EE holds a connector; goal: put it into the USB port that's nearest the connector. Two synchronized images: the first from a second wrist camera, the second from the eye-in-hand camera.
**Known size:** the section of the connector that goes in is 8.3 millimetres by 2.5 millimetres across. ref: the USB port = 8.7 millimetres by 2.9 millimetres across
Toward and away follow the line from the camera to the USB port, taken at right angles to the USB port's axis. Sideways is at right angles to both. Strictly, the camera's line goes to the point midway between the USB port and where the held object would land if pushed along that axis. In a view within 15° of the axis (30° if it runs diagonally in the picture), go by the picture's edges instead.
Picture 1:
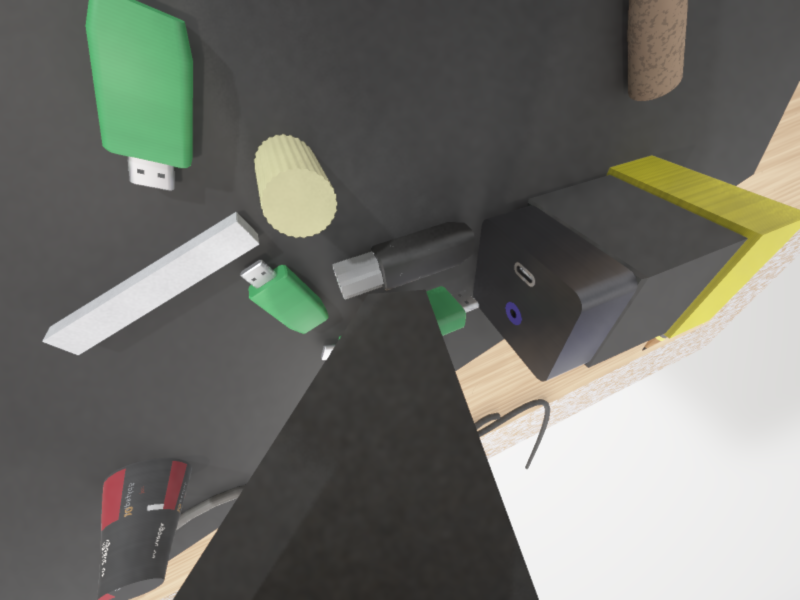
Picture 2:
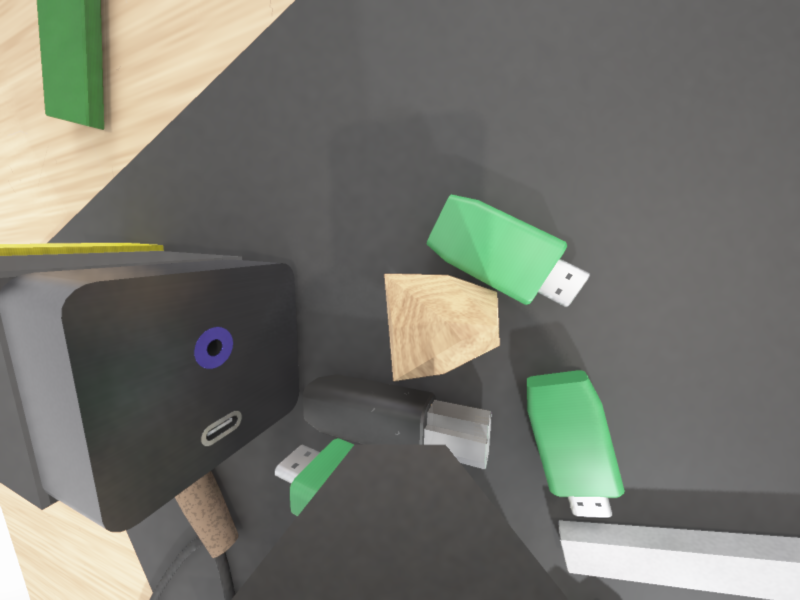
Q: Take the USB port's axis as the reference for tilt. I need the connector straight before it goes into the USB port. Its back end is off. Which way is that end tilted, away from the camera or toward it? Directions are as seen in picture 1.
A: Toward the camera.
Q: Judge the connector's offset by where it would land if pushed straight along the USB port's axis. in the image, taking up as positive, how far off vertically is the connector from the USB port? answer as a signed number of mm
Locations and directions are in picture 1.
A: -1.6 mm
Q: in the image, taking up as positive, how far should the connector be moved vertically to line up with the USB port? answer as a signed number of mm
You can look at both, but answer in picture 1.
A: +1.6 mm
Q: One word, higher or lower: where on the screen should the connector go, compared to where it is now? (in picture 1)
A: higher
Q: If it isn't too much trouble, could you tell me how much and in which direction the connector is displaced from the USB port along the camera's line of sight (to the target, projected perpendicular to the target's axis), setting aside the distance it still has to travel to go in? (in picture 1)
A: 1.3 mm toward the camera
